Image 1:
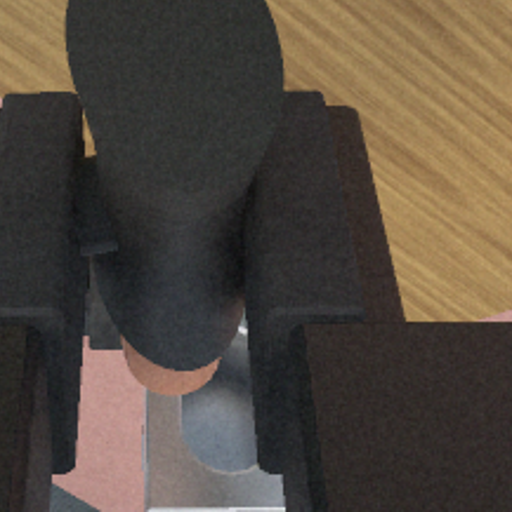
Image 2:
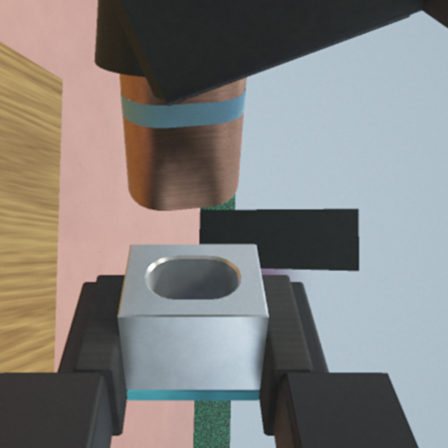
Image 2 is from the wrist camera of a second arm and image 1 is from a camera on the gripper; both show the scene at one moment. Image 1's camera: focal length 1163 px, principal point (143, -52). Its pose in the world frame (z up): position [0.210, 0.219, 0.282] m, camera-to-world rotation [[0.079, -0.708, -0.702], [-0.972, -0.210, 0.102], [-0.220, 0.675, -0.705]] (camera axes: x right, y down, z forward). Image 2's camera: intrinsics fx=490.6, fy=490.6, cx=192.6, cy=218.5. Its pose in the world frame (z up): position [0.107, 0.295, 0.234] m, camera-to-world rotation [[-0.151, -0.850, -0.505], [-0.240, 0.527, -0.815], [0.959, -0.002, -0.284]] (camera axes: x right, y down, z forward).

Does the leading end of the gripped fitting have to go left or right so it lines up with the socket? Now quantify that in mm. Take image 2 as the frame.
Right, 1.8 mm
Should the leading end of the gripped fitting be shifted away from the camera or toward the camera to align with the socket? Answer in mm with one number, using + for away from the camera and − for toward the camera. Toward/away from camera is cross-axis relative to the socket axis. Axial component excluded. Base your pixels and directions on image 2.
10.2
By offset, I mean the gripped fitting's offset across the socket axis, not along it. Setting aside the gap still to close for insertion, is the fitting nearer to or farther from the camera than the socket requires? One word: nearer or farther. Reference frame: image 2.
nearer
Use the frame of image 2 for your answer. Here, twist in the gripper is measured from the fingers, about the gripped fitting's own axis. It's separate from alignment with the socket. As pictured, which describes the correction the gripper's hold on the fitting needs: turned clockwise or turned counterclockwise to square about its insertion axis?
It needs to be turned clockwise.
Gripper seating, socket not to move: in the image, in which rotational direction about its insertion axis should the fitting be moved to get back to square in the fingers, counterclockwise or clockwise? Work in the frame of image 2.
Clockwise
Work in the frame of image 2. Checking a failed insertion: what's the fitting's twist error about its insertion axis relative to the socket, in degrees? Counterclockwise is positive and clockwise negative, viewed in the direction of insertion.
11°
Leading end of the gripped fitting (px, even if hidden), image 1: (166, 321)
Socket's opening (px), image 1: (228, 396)
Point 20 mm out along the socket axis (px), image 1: (239, 356)
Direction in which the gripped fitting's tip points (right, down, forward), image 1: [0.01, 0.59, 0.81]
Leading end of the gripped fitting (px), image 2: (183, 190)
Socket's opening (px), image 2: (193, 276)
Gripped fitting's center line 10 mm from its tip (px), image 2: (183, 139)
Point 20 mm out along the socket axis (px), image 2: (193, 203)
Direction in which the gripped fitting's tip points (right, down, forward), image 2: [-0.01, 0.81, 0.59]
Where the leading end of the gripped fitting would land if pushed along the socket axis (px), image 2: (185, 308)
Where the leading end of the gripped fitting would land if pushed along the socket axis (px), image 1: (160, 385)
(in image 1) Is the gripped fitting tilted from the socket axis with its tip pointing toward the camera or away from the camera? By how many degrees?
Away, 1°
